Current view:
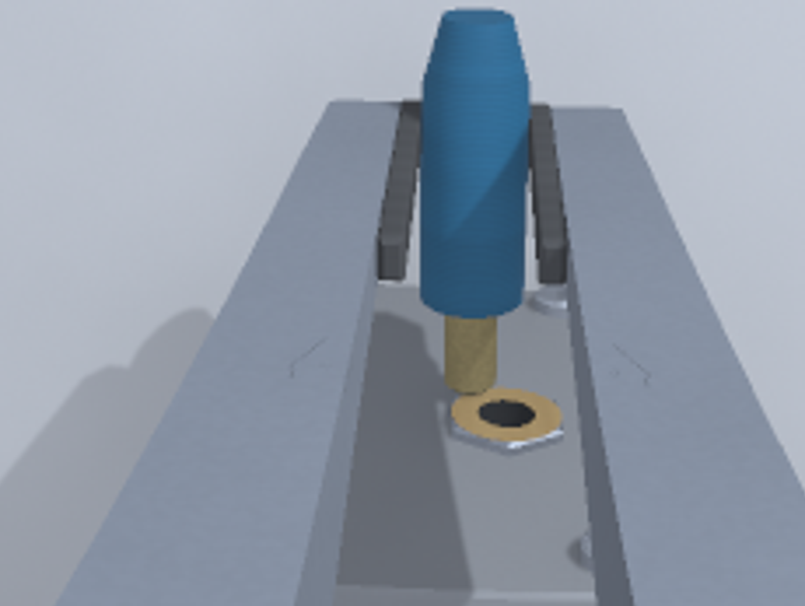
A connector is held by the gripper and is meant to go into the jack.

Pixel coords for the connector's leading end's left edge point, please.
(452, 385)

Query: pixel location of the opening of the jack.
(506, 413)

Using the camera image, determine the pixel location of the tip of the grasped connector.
(470, 386)

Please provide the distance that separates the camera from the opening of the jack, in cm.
13.5 cm

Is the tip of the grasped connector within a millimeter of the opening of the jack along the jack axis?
yes

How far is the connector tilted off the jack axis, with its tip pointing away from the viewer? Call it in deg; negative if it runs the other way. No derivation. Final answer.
+2

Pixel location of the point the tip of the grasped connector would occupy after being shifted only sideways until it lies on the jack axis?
(506, 411)

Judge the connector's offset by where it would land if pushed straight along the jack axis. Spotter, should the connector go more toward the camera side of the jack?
Yes

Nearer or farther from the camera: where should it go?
nearer

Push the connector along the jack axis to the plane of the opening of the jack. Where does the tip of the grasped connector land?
(469, 388)

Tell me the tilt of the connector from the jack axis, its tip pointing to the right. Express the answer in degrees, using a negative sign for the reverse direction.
+2

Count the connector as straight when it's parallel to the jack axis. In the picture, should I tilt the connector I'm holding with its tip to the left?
Yes

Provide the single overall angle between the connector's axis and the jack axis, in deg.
3
